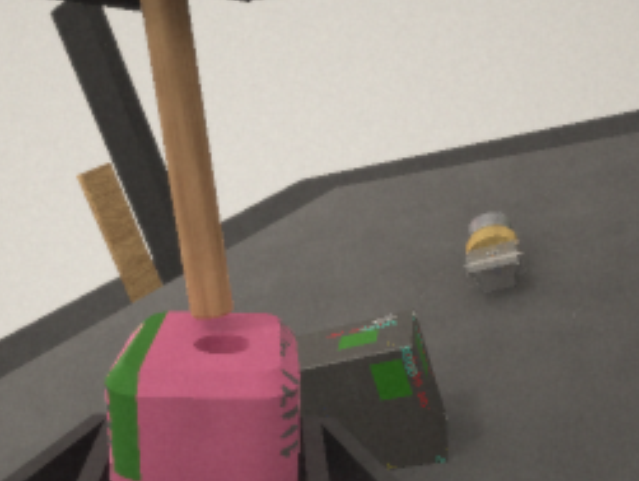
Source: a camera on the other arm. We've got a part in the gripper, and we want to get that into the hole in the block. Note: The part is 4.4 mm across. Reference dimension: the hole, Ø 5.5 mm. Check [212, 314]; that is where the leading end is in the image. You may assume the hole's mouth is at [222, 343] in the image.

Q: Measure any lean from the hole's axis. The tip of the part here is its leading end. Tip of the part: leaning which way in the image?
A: Right
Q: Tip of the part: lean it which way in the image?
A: Left
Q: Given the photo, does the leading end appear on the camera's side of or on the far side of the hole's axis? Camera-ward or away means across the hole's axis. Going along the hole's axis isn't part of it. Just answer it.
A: Far side
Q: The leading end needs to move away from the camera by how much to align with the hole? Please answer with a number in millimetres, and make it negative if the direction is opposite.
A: -5.4
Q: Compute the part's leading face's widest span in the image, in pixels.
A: 43
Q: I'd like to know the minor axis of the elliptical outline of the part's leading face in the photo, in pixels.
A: 9
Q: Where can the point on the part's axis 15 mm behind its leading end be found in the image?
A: [189, 166]
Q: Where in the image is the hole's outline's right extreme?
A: [251, 343]
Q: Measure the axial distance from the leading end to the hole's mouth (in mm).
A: 1.2
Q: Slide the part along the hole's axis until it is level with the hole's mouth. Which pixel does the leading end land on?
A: [212, 325]
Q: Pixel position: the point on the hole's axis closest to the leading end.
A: [222, 331]
